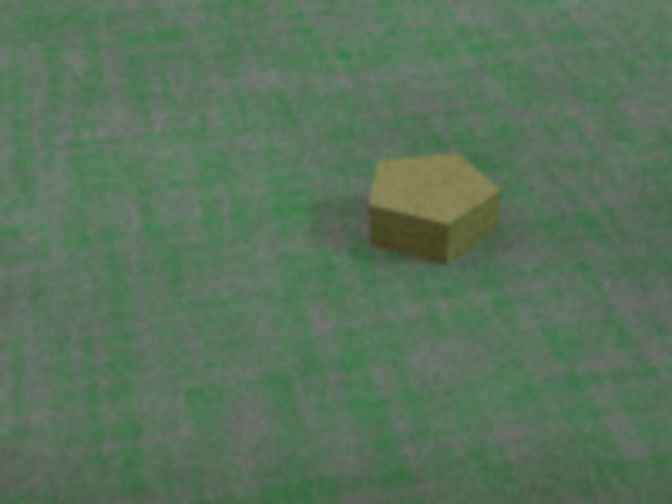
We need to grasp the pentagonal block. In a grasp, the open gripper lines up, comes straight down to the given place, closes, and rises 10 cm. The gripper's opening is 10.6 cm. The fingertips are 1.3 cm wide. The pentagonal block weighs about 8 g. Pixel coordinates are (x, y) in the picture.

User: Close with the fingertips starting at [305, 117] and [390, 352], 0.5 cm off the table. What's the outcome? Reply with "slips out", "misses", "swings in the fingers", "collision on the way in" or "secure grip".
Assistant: slips out
